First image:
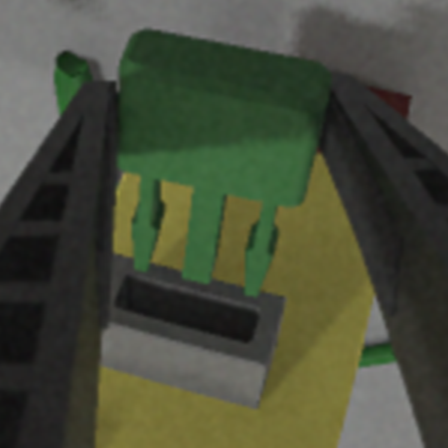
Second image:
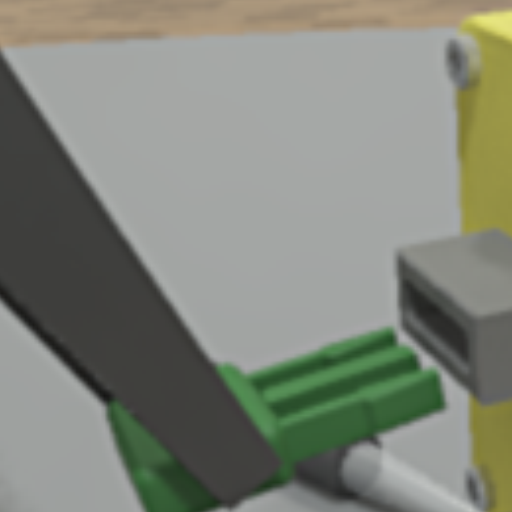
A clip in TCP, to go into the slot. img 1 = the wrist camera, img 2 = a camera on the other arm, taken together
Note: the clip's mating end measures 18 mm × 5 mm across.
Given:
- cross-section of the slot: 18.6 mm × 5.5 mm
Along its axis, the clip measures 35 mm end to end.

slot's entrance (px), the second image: [434, 324]
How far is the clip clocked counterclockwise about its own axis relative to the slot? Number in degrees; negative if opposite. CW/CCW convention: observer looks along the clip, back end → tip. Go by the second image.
3
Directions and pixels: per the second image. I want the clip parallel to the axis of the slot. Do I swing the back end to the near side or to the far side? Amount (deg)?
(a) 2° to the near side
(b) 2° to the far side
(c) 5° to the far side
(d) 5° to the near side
d
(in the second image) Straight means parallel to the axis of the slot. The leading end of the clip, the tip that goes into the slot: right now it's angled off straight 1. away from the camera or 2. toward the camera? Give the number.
2
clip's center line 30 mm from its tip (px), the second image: [171, 450]
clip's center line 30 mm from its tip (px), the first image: [222, 100]
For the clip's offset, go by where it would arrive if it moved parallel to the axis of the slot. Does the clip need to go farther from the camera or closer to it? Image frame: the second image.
Closer to the camera, by 2.3 mm.
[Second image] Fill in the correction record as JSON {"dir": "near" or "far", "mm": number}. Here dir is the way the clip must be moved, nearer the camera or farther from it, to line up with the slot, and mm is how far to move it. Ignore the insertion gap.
{"dir": "near", "mm": 2.3}
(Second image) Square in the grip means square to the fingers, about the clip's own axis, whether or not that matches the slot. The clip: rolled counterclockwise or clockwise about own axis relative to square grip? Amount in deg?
clockwise, 16°
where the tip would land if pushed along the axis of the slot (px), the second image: [436, 361]
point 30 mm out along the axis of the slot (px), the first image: [191, 172]
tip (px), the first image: [199, 268]
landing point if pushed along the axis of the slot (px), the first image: [199, 277]
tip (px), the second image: [418, 366]
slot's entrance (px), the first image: [187, 308]
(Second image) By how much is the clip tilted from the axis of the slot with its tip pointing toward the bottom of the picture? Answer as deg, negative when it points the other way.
-6
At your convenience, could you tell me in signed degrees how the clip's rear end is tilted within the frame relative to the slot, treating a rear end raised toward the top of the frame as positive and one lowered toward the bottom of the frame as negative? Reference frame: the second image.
-6°
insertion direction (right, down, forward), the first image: [0.09, 0.70, 0.71]
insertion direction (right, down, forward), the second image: [0.89, -0.23, 0.40]
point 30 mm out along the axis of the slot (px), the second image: [182, 380]
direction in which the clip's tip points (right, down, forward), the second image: [0.89, -0.32, 0.31]
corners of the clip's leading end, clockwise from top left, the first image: [144, 240], [264, 267], [257, 297], [133, 269]
